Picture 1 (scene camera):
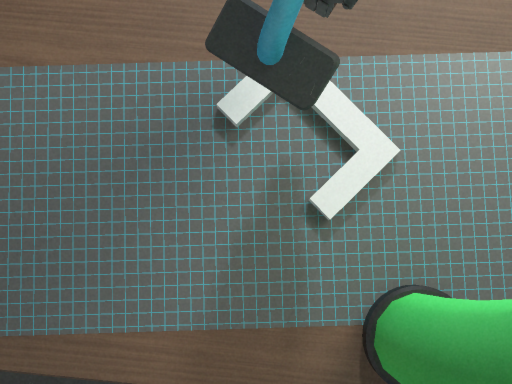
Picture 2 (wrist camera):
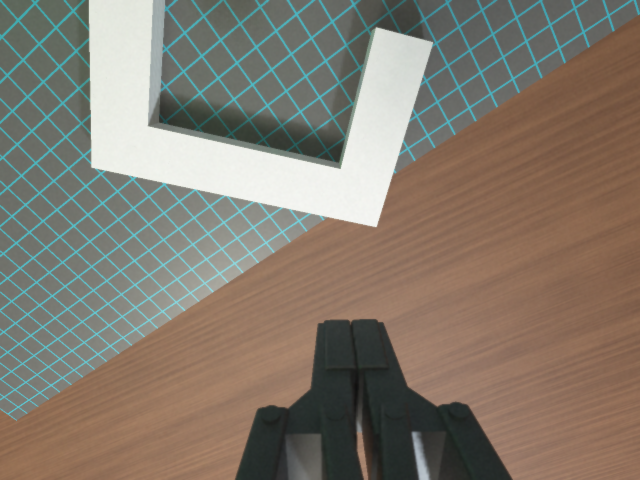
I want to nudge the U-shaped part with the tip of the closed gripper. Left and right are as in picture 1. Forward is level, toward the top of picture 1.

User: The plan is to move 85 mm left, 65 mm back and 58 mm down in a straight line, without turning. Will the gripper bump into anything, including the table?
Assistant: No.
